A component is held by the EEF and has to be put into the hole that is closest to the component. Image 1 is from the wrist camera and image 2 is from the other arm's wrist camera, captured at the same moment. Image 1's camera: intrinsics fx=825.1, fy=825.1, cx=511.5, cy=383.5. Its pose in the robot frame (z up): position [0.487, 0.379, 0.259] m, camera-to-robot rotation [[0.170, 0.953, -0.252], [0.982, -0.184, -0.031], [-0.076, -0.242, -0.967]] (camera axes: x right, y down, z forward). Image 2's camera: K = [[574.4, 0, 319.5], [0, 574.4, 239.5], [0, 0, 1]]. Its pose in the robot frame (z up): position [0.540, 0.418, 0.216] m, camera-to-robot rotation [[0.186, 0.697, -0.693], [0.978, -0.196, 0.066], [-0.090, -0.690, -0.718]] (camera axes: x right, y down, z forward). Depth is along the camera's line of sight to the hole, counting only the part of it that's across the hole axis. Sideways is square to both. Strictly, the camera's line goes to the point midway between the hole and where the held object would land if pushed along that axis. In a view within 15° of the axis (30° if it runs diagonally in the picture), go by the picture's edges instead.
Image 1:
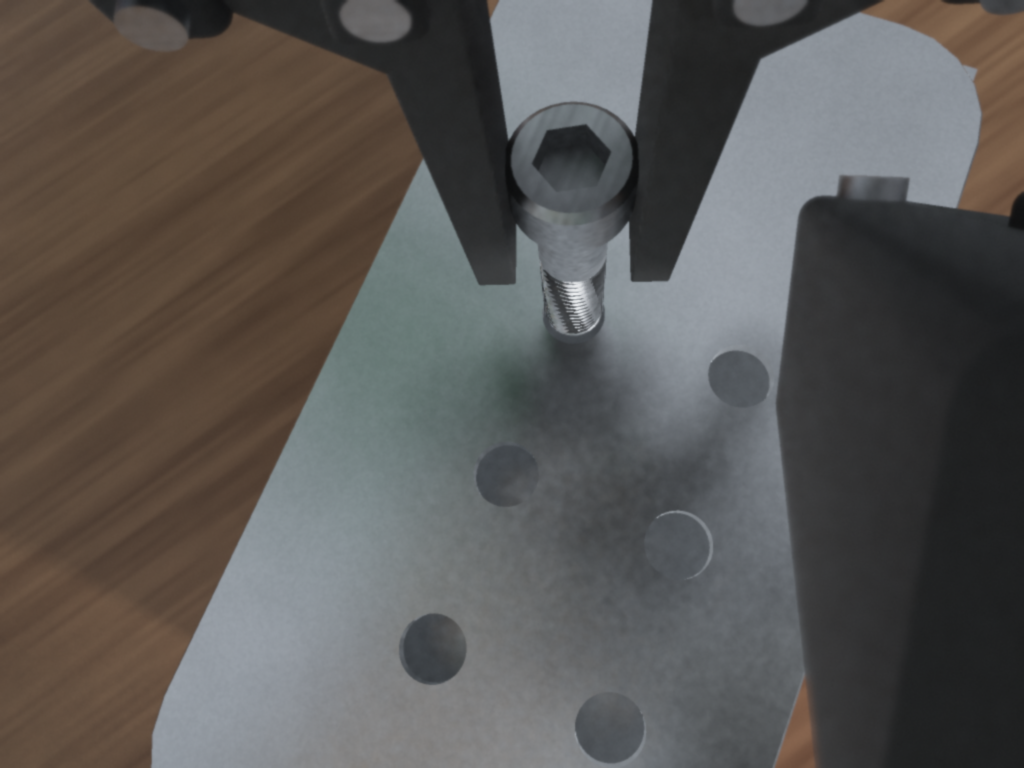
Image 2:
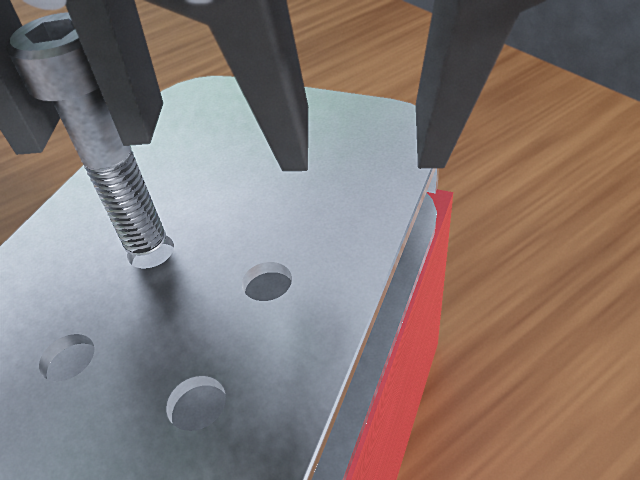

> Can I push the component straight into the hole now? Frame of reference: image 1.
Yes. It's lined up and straight, so slide it straight in.
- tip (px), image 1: (573, 309)
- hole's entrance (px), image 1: (573, 313)
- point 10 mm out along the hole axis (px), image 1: (573, 293)
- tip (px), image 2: (145, 241)
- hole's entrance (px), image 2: (150, 250)
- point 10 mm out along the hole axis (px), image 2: (137, 220)
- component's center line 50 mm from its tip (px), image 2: (53, 34)
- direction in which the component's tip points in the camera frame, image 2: [0.09, 0.69, 0.72]
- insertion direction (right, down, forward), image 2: [0.09, 0.69, 0.72]
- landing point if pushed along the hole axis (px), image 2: (150, 252)
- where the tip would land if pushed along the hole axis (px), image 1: (573, 316)
